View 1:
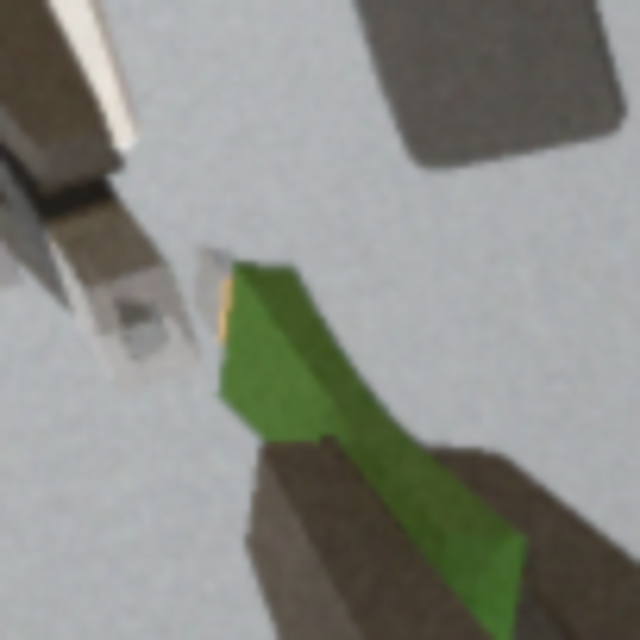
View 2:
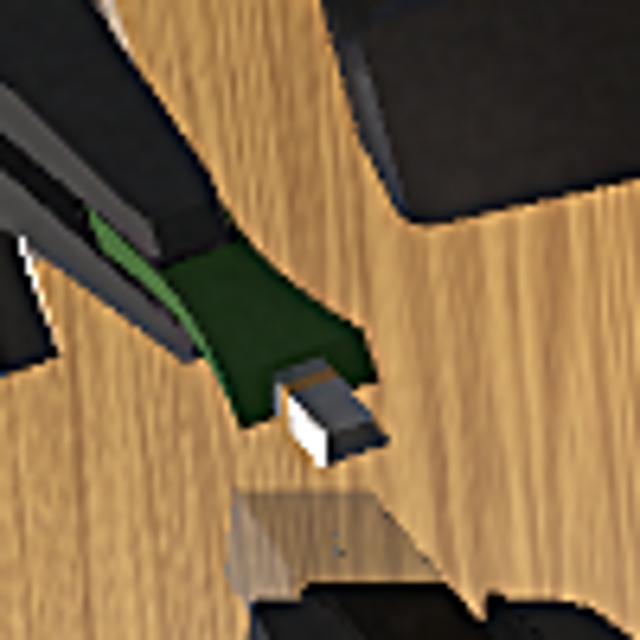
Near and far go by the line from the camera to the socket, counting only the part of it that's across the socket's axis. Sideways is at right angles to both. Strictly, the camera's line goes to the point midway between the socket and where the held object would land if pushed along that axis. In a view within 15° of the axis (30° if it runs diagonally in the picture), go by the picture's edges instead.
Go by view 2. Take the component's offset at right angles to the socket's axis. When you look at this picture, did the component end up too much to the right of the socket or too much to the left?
right
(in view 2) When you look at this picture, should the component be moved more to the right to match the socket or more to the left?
left
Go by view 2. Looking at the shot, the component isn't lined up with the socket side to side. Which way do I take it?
Left
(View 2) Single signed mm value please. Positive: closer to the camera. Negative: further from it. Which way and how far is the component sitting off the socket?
1.5
